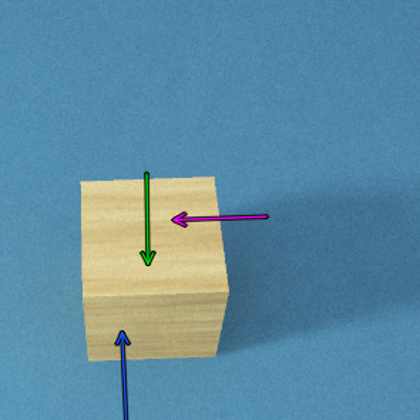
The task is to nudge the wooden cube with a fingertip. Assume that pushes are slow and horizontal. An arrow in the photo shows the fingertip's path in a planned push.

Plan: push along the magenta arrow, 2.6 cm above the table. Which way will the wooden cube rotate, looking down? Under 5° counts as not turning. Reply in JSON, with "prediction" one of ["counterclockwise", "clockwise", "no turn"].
{"prediction": "counterclockwise"}

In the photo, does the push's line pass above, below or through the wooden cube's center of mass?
Above it

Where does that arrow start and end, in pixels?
From (266, 216) to (173, 219)
